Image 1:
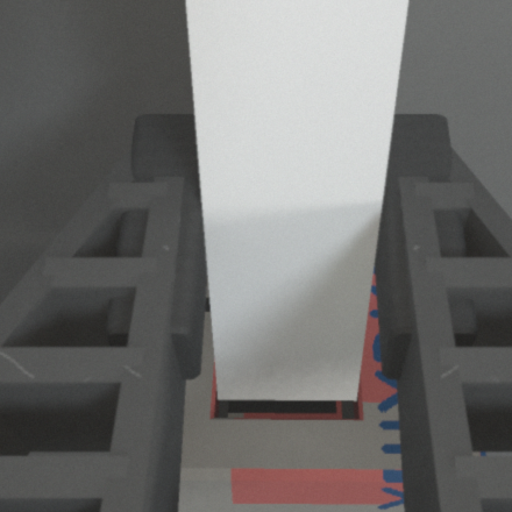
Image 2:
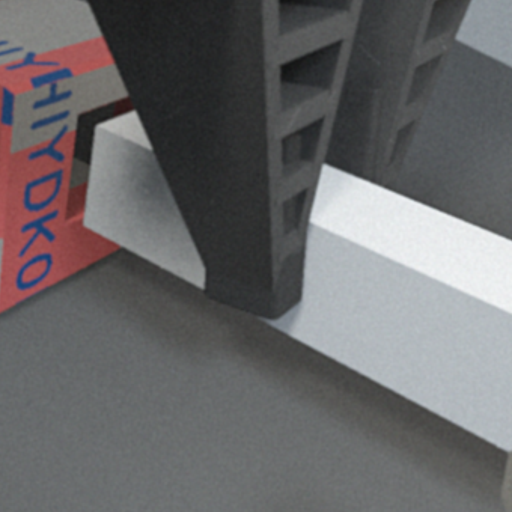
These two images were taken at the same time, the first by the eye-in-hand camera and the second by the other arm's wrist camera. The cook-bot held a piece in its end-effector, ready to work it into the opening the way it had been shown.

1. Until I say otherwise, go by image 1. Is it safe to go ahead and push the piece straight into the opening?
Yes. It's lined up and straight, so guide it straight in.
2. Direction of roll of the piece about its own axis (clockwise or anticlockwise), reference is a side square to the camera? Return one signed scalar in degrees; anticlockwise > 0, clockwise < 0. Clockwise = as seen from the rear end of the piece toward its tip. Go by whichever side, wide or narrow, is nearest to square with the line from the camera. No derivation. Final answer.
+1
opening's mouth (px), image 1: (287, 353)
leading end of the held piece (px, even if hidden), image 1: (287, 344)
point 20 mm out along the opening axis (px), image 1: (288, 275)
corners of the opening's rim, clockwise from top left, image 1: (222, 297), (351, 298), (359, 416), (213, 415)
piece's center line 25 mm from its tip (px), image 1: (289, 241)
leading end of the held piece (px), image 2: (121, 159)
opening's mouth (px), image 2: (110, 155)
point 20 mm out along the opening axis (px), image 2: (195, 195)
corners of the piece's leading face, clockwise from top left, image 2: (95, 127), (158, 103), (144, 188), (83, 217)
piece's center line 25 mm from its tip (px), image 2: (231, 211)
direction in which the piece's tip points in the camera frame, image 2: [-0.75, -0.39, 0.54]
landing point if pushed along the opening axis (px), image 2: (110, 154)
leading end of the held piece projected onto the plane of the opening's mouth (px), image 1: (287, 353)
